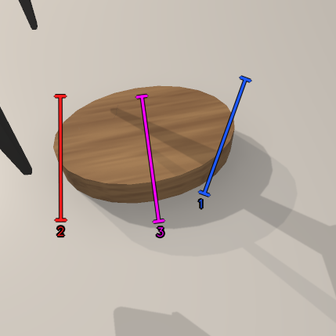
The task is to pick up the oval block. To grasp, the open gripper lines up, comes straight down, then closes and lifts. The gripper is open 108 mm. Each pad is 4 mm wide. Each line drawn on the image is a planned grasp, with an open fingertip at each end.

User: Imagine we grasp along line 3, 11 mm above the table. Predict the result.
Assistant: It's held firmly, and lifts cleanly.
